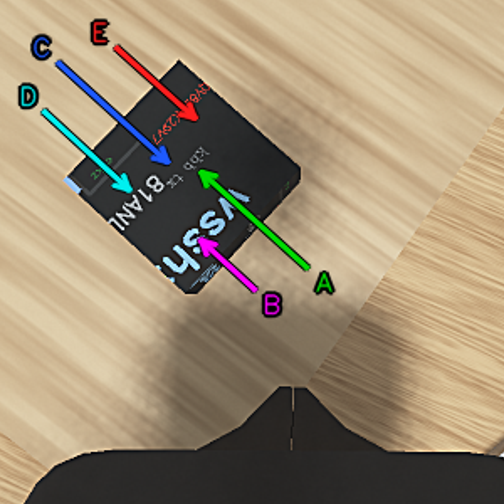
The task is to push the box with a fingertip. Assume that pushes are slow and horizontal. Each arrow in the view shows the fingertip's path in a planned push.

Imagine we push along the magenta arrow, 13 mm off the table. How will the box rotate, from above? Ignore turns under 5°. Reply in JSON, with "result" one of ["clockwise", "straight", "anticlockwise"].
{"result": "clockwise"}
